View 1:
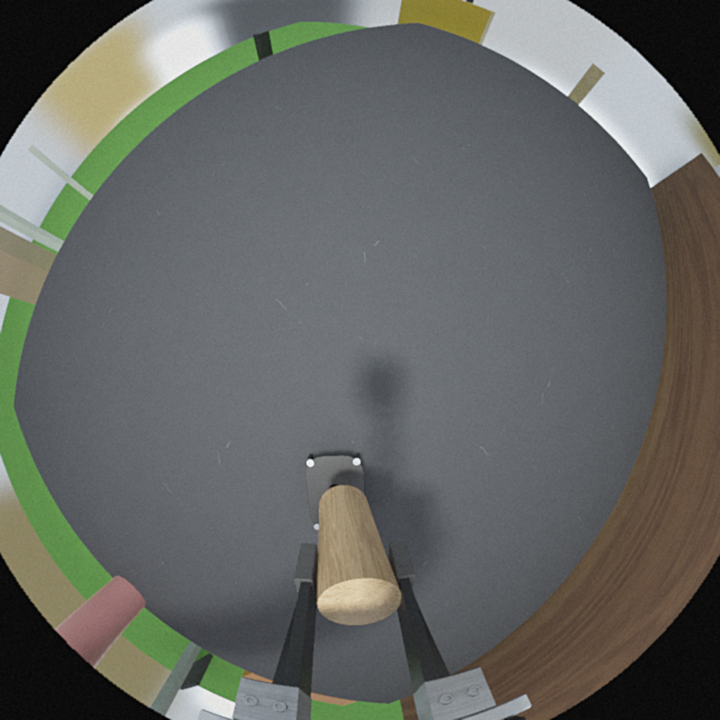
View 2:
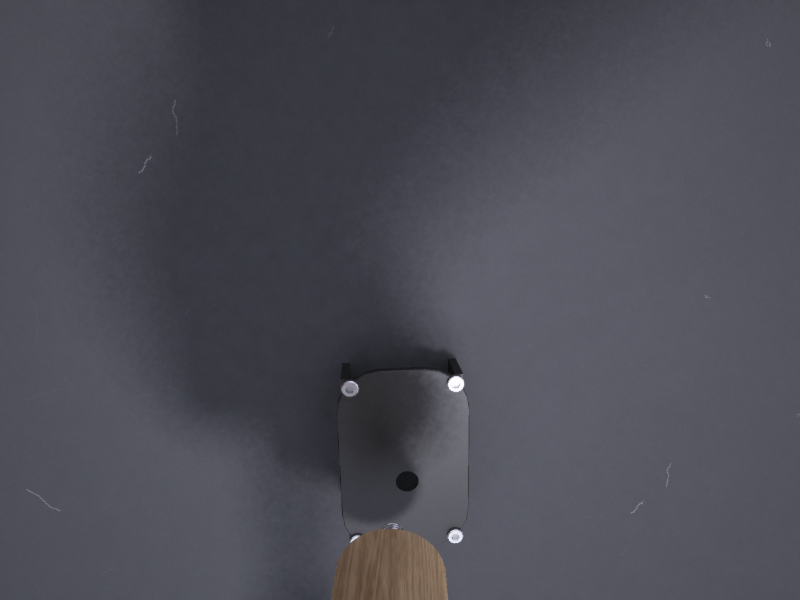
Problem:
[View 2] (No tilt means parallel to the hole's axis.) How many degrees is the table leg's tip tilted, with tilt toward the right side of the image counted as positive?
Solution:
4°
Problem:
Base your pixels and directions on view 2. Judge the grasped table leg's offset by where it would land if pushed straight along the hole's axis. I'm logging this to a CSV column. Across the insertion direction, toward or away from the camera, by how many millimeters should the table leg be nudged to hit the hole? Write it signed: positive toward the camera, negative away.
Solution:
4
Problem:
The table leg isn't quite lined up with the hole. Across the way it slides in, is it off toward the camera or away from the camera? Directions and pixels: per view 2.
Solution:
away
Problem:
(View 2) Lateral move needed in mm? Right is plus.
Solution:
7 mm
